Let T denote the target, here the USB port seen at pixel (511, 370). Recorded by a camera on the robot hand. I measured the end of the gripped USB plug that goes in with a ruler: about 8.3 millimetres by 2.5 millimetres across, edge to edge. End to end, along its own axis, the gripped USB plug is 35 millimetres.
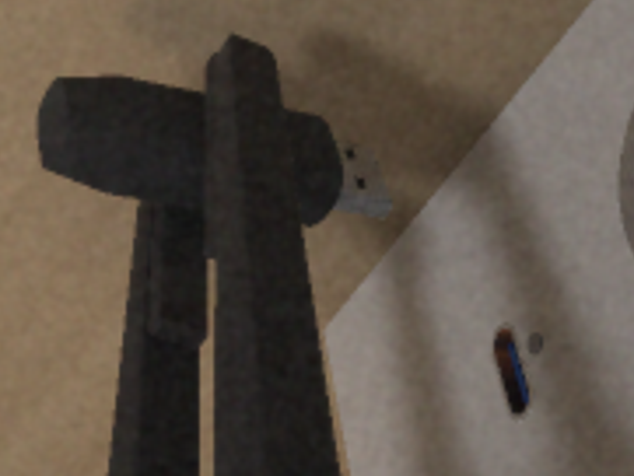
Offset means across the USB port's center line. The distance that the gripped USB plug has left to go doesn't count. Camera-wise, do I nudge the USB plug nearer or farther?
nearer

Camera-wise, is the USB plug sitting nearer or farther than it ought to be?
farther

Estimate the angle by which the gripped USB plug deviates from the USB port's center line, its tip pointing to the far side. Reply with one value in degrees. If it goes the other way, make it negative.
+4.6

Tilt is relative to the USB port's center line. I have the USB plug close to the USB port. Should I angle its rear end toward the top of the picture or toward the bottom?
Top

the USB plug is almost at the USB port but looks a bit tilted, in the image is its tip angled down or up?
its tip is angled up.

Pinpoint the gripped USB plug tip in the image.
x=377, y=182

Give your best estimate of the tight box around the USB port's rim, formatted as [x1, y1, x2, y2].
[494, 328, 529, 414]

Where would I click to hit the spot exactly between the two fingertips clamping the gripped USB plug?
x=206, y=103

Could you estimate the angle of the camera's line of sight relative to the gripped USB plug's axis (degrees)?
56.2°

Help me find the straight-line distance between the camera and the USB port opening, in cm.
15.3 cm

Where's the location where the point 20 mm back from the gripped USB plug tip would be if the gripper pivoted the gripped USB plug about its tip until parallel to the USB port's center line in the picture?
x=195, y=129

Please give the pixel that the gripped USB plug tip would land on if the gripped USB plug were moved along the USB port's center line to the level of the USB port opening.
x=516, y=222
